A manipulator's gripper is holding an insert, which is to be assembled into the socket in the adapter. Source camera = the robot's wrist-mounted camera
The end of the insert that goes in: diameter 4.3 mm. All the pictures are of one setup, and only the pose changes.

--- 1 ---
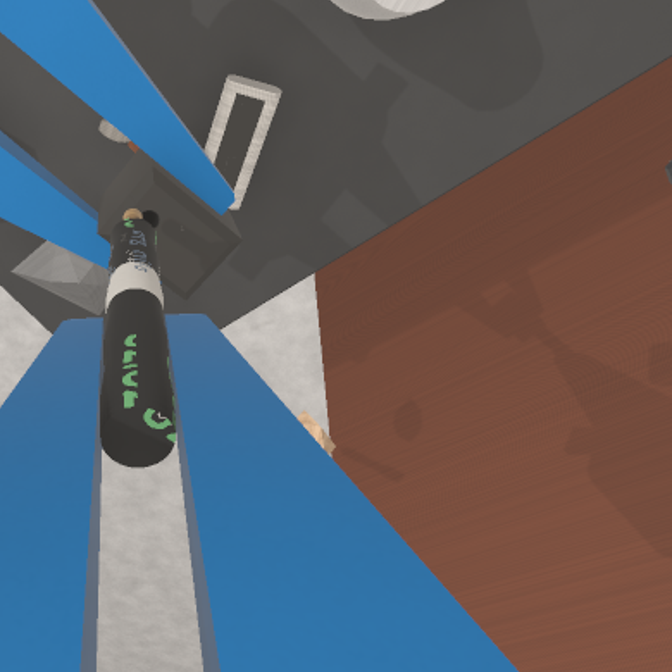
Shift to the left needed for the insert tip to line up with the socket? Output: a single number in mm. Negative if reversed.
-3.7
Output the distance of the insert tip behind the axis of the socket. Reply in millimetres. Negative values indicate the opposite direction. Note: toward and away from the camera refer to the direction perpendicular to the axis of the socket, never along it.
-4.7
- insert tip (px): [132, 217]

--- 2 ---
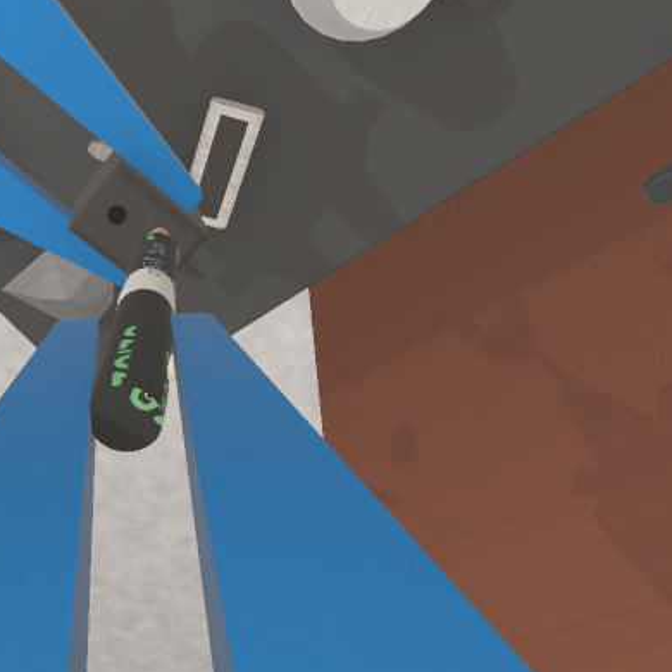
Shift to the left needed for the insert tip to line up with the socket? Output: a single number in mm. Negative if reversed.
+9.7
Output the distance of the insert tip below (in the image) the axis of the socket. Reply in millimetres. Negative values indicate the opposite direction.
+0.5
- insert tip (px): [159, 236]

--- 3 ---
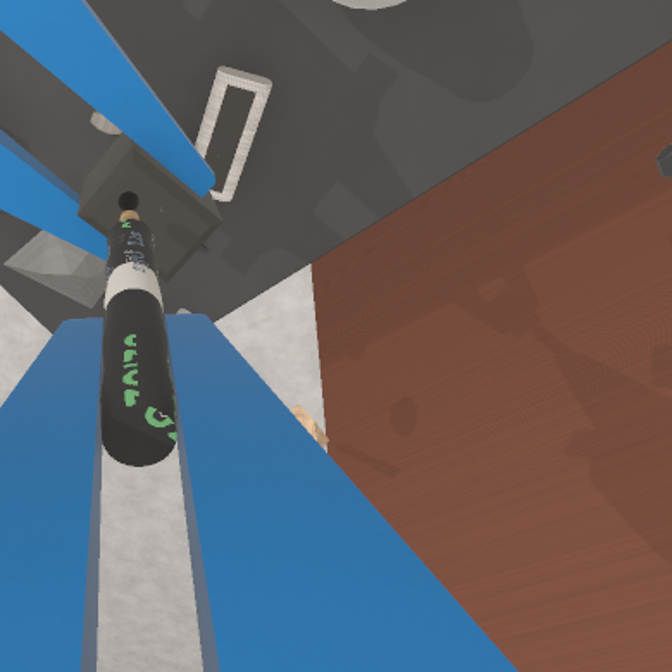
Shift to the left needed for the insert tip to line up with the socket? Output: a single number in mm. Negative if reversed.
0.0
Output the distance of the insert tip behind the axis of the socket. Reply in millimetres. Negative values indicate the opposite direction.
0.0
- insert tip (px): [129, 219]

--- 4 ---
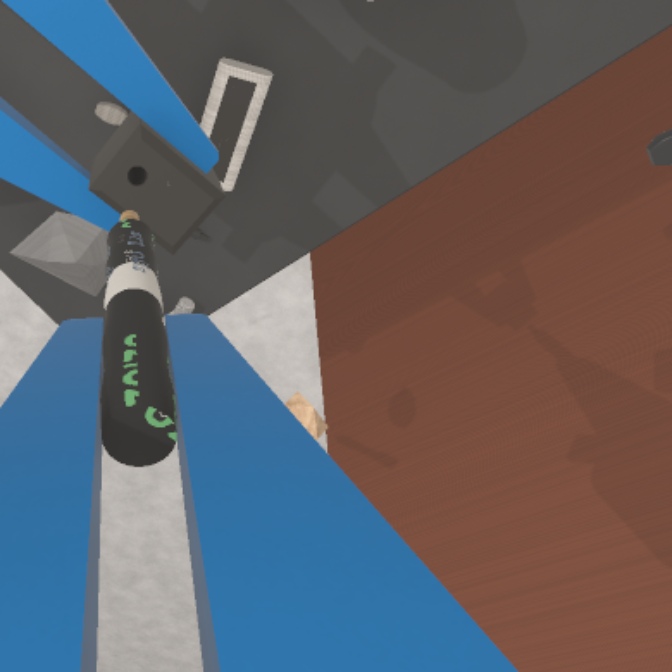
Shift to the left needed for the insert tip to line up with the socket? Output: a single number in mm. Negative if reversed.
-2.5
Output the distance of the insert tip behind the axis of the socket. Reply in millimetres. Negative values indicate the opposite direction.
+2.8
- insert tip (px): [129, 219]

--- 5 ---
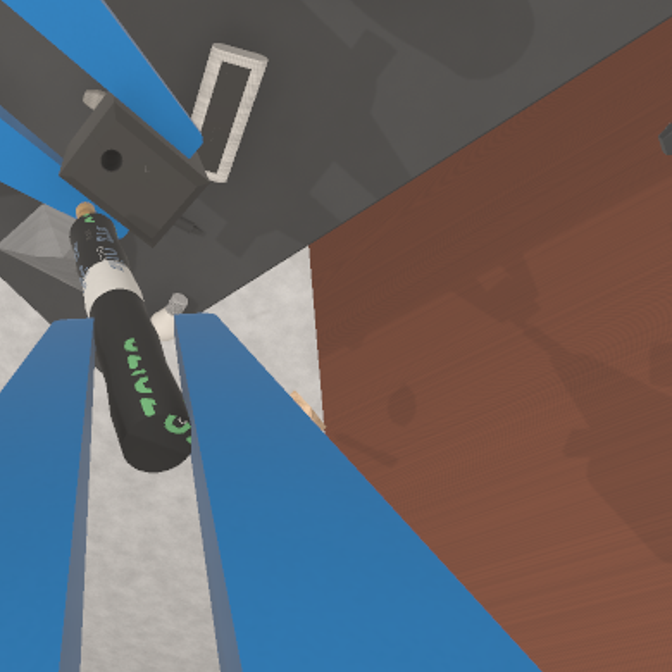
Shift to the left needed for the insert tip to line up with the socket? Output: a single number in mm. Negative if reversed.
-4.9
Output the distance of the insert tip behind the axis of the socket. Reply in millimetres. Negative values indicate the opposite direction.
+8.7
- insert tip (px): [85, 211]
